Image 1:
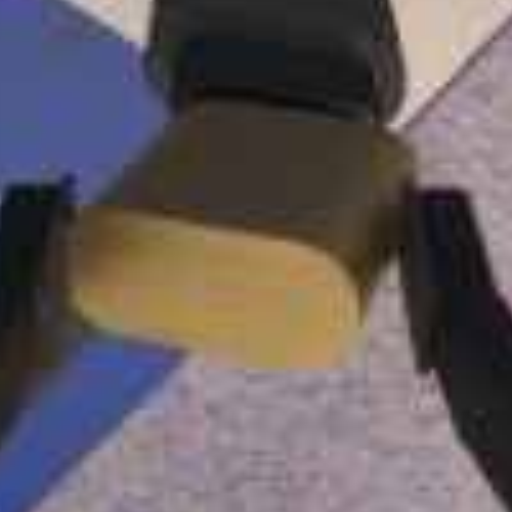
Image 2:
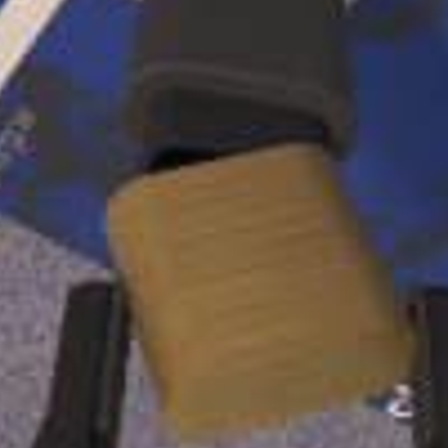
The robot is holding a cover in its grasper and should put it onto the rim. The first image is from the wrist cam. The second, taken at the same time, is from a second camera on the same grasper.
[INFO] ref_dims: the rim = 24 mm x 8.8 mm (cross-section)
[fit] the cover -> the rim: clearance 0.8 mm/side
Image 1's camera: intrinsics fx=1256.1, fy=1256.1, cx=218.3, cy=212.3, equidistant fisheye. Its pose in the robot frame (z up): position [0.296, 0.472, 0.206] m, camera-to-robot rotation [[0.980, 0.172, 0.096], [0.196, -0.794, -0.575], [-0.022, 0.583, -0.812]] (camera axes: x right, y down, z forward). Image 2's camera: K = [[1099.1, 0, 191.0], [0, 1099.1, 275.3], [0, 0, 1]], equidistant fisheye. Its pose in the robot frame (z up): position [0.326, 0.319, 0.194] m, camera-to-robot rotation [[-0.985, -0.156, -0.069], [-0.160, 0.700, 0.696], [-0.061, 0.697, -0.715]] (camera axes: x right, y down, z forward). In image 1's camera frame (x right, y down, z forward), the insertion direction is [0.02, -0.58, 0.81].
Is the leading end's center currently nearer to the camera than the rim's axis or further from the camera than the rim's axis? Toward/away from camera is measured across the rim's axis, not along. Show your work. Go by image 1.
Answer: Image 1: leading end at (292, 165), rim at (278, 129)
Image 2: leading end at (221, 196), rim at (235, 181)
Let g be the gap along the axis, d the offset away from image 1's camera, and s the offset to the right in image 1
s ≈ 1.4 mm
In image 1 it looks 3.8 mm out along the axis: 0.53 g + 0.85 d - 0.01 s = 3.8
In image 2 it looks 1.8 mm out along the axis: 0.63 g - 0.77 d + 0.08 s = 1.8
Solving: g = 4.6 mm, d = 1.6 mm
=> Further
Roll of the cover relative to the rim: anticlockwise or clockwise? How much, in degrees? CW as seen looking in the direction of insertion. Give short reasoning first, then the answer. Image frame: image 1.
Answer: Across its leading end, its midline runs from (169, 145) to (422, 186)
Matched to the rim, that would run from (172, 121) to (417, 211)
So it's rolled about 12° anticlockwise
=> Anticlockwise, 12°
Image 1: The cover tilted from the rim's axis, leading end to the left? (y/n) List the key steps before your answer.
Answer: Leading end at (292, 165)
20 mm back along its center line: (230, 252)
If it were straight, that would be at (298, 284)
The difference has a component of 66.1 px to the left
At about 10.81 px/mm, that's 66.1 / 10.81 = 6.1 mm
Its back end leans asin(6.1 / 20) = 18° that way, so its leading end points to the right
=> No
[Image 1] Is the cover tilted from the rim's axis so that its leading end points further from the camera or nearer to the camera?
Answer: Further
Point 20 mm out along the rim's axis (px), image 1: (281, 240)
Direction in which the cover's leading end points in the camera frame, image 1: [0.34, -0.44, 0.84]
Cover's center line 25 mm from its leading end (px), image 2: (288, 368)
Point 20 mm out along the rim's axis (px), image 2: (229, 299)
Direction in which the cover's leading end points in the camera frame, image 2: [-0.26, -0.76, 0.60]
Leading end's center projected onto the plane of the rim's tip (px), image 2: (222, 171)
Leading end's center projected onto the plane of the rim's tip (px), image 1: (291, 141)
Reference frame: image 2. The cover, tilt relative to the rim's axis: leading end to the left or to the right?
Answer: Left
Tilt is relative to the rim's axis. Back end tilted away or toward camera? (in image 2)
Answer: away
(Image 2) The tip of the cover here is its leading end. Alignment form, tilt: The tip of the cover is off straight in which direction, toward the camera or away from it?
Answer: The tip is off straight by 7° toward the camera.
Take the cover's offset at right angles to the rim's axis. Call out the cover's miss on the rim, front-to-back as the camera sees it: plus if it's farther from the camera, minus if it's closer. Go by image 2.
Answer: -1.5 mm
